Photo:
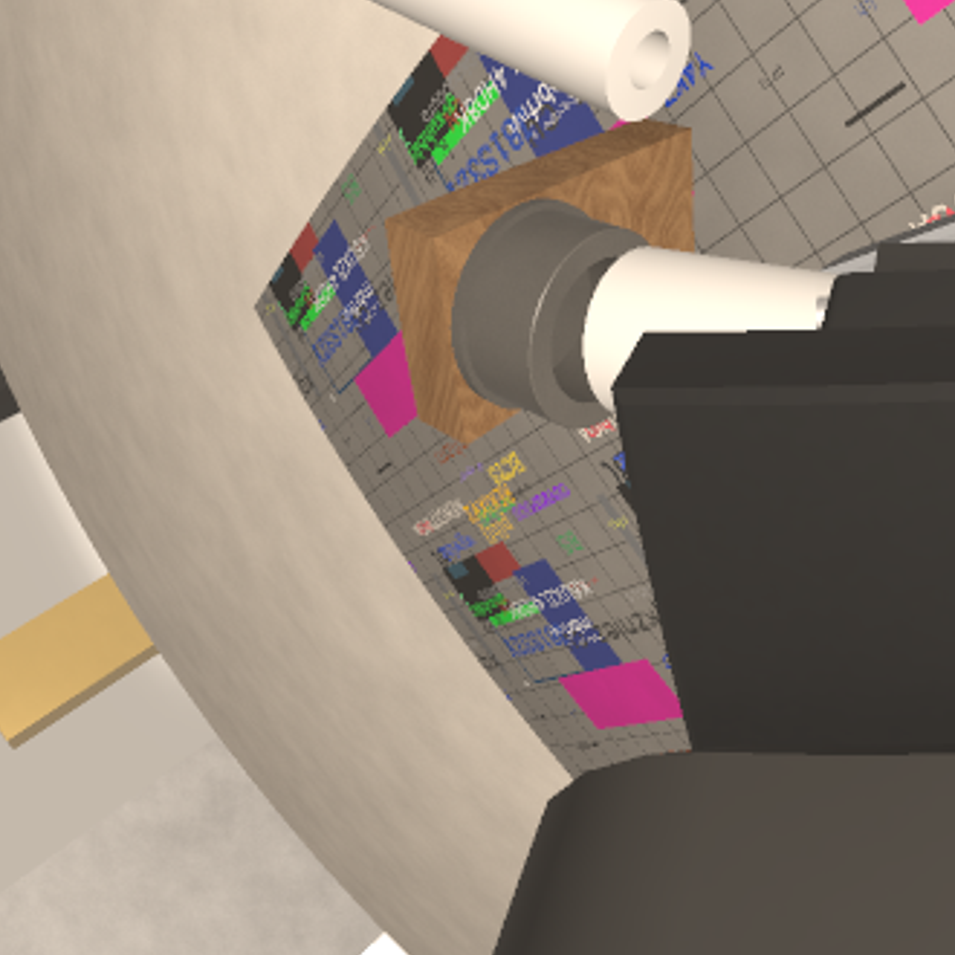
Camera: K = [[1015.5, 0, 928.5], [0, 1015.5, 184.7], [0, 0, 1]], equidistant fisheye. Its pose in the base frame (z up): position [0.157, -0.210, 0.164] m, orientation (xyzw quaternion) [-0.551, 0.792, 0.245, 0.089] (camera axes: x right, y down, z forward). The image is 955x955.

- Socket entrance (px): (602, 330)
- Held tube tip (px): (641, 332)
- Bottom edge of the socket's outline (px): (578, 402)
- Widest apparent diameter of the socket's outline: 150 px
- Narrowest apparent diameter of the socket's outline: 91 px
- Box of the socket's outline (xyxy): [550, 256, 649, 402]
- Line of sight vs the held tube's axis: 52°
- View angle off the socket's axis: 53°
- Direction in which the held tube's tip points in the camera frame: [-0.92, -0.08, 0.39]
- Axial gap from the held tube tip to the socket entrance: 26 mm
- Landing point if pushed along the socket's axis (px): (550, 299)

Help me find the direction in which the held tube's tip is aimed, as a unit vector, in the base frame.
[0.37, 0.93, 0.01]

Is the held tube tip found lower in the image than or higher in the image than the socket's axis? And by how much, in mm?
Higher, 3 mm

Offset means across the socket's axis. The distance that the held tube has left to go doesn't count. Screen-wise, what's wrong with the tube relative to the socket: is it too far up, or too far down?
It's too far up on the screen.

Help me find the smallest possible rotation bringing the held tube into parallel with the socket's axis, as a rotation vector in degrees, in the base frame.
[-1, 0, -7]

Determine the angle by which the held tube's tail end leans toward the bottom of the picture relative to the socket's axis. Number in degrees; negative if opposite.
-6

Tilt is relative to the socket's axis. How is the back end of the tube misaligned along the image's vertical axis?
Tilted up

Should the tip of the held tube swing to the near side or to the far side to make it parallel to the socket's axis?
Near side

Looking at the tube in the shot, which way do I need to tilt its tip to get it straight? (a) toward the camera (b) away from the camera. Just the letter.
a

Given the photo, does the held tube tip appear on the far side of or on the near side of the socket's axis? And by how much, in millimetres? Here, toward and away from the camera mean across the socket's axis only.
Near side, 22 mm

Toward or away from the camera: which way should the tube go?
Away from the camera

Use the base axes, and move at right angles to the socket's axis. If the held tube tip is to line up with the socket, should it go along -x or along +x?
-x
